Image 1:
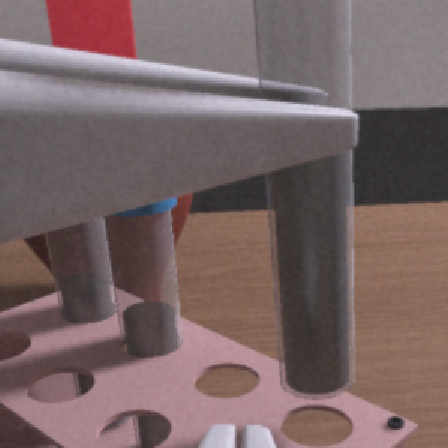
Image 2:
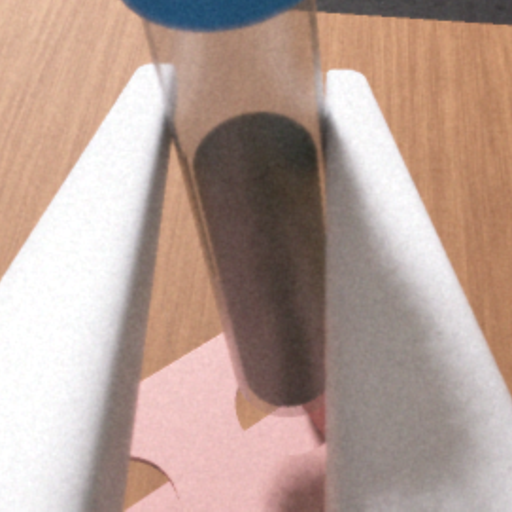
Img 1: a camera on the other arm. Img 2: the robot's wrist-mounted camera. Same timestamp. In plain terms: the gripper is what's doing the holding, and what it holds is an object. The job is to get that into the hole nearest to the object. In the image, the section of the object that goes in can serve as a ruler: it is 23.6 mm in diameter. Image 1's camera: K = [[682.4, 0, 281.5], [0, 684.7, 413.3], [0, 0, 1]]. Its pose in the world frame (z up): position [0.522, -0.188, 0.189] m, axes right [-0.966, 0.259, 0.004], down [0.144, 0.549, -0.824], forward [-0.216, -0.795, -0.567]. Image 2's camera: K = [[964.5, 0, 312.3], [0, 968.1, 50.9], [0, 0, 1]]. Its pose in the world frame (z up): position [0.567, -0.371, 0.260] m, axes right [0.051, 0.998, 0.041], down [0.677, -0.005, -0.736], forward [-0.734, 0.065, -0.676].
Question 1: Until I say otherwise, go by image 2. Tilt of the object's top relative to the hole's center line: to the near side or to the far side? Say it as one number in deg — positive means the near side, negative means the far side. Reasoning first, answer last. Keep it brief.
If it were straight, the object would be seen about 30° from end-on
It's seen about 27° from end-on
Its top leans 30 - 27 = 3° to the near side, so its bottom points to the far side
Answer: 3
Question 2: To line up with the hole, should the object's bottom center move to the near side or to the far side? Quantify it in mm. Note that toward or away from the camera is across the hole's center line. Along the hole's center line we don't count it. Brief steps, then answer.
Image 2: bottom at (290, 364), hole at (289, 401)
Image 1: bottom at (317, 383), hole at (316, 425)
Let g be the gap along the axis, d the offset away from image 2's camera, and s the offset to the right in image 2
s ≈ -0.3 mm
In image 2 it looks 7.3 mm out along the axis: 0.46 g + 0.89 d = 7.3
In image 1 it looks 13.1 mm out along the axis: 0.81 g + 0.14 d - 0.56 s = 13.1
Solving: g = 16.0 mm, d = -0.1 mm
Answer: far side, 0.1 mm
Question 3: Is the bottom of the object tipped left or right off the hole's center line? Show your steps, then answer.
Bottom at (290, 364)
50 mm back along its center line: (266, 227)
If it were straight, that would be at (297, 216)
The difference has a component of 29.9 px left
At about 5.72 px/mm, that's 29.9 / 5.72 = 5.2 mm
Its top leans asin(5.2 / 50) = 6° that way, so its bottom points right
Answer: right
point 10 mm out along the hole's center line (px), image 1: (317, 399)
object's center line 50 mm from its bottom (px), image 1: (311, 225)
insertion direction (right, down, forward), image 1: [0.00, 0.82, 0.57]
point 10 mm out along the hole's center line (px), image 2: (290, 378)
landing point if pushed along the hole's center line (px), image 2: (288, 402)
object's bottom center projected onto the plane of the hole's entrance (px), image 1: (315, 424)
